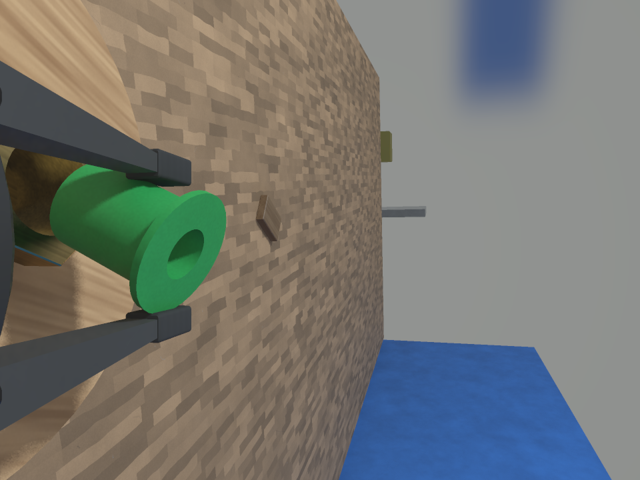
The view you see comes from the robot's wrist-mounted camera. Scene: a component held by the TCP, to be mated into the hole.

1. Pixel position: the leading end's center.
(91, 204)

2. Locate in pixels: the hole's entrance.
(51, 186)

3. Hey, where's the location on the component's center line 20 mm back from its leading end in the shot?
(149, 235)

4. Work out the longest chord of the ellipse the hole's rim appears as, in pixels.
102

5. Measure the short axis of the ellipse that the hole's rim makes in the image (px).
81

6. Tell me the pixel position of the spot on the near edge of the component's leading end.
(51, 205)

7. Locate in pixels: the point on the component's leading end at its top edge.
(102, 161)

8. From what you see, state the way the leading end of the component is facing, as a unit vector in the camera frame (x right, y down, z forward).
[-0.88, -0.42, 0.23]

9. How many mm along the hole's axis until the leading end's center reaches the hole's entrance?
10.4 mm

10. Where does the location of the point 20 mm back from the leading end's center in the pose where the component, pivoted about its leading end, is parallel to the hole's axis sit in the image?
(156, 203)

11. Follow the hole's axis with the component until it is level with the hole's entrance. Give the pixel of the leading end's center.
(60, 205)

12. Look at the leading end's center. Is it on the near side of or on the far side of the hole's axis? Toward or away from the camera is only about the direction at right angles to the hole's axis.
Far side

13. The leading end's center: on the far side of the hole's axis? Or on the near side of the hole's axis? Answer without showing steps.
Far side

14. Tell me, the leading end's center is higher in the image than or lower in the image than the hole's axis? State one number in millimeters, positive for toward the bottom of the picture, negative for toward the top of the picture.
+5.4

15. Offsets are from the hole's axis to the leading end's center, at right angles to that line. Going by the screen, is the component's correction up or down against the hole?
The correction is up on the screen.

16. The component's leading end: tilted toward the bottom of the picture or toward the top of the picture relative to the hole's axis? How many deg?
24 degrees up

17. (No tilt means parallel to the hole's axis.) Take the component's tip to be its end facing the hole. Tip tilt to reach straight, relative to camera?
5° toward the camera.

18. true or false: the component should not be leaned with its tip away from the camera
true
